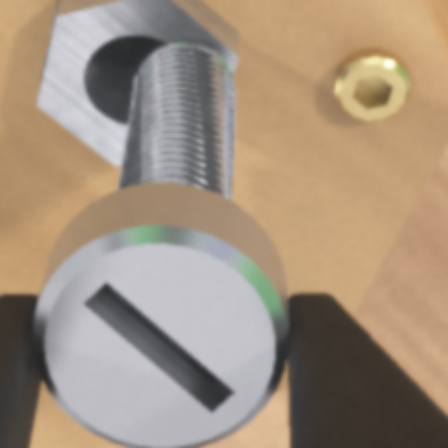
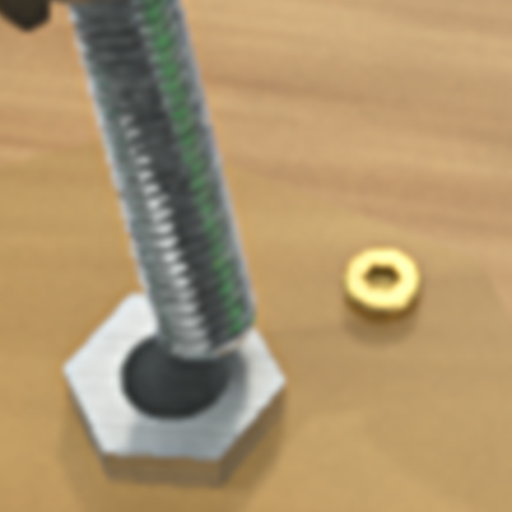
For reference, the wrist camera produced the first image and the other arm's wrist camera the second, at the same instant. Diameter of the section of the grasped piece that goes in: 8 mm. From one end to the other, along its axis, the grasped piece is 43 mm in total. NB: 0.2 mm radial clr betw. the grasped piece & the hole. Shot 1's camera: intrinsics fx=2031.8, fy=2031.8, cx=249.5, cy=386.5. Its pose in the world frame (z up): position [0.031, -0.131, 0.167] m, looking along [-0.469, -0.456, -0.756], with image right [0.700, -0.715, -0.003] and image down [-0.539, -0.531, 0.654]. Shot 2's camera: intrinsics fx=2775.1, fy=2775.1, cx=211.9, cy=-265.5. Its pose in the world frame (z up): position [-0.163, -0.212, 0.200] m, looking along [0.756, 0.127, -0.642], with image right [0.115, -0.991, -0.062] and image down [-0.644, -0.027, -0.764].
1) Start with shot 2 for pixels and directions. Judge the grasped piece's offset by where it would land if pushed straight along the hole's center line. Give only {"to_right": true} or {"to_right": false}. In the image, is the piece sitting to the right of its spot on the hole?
{"to_right": true}
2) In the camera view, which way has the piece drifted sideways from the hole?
To the right
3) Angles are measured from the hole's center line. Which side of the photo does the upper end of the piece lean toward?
The left.
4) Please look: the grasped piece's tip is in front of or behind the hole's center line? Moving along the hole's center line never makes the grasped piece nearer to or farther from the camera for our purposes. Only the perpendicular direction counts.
behind
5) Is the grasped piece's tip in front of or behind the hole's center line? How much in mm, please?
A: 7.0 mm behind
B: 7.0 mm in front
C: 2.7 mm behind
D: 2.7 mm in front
C
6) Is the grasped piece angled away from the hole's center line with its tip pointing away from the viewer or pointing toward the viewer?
toward
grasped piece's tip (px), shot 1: (185, 88)
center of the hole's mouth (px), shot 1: (137, 81)
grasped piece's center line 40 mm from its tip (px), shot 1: (162, 325)
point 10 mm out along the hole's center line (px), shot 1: (131, 153)
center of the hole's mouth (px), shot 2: (173, 374)
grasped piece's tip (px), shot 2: (206, 324)
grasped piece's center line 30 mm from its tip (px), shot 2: (125, 5)
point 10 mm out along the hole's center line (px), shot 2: (164, 289)
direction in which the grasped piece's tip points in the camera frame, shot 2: [0.19, 0.85, 0.50]
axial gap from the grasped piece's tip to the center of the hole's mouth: 2.1 mm
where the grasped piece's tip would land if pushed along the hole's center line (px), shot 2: (208, 341)
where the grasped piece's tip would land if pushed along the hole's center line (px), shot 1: (186, 73)
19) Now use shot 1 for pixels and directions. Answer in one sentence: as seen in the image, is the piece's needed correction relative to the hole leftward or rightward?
Its needed correction is leftward.
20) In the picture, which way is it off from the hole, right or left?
right
